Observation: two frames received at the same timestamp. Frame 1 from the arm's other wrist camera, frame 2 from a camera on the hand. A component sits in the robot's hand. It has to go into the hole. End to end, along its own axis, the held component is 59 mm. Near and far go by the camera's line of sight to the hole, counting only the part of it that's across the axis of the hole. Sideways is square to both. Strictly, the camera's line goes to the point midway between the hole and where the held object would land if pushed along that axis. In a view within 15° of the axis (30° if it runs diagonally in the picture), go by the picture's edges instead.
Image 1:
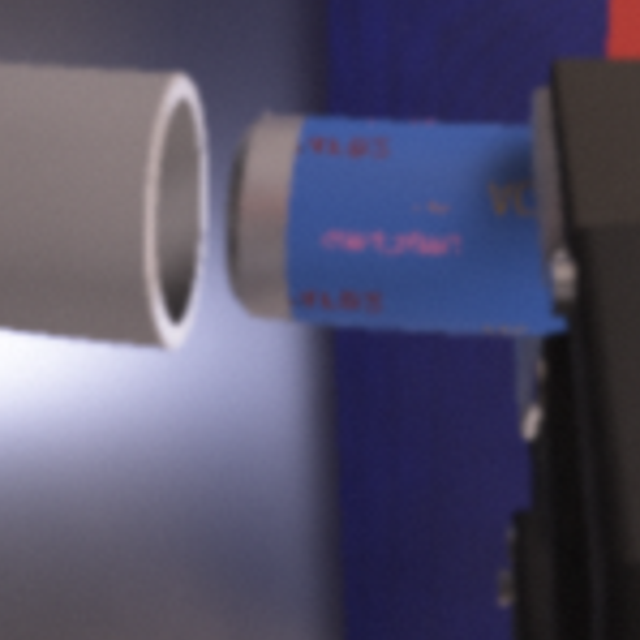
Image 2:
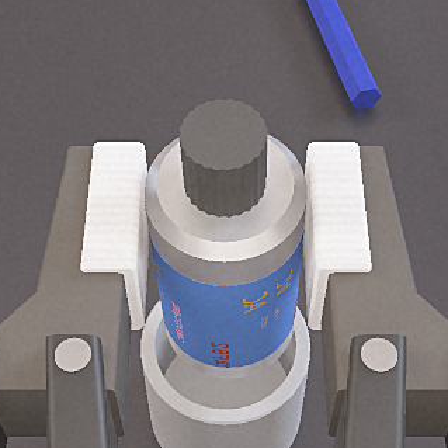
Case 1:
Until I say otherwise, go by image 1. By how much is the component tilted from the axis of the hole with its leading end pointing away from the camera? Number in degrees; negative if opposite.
3
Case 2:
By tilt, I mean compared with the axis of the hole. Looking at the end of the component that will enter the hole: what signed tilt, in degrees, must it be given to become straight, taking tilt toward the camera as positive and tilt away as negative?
3°
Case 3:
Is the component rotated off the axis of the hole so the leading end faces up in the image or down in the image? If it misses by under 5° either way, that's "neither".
neither
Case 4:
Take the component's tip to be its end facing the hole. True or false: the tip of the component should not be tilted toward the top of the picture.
True
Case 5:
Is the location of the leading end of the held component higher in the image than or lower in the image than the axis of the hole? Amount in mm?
0.0 mm
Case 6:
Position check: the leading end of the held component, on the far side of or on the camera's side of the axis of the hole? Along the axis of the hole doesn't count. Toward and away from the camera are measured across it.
Far side
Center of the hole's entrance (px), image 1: (181, 212)
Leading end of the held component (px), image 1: (244, 215)
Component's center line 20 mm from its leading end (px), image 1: (415, 226)
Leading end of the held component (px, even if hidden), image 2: (229, 321)
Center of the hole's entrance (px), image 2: (225, 342)
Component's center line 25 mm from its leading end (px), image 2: (227, 256)
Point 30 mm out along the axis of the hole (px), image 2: (225, 259)
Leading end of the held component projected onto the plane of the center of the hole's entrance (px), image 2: (229, 339)
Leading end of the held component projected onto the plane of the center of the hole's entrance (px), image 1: (183, 211)
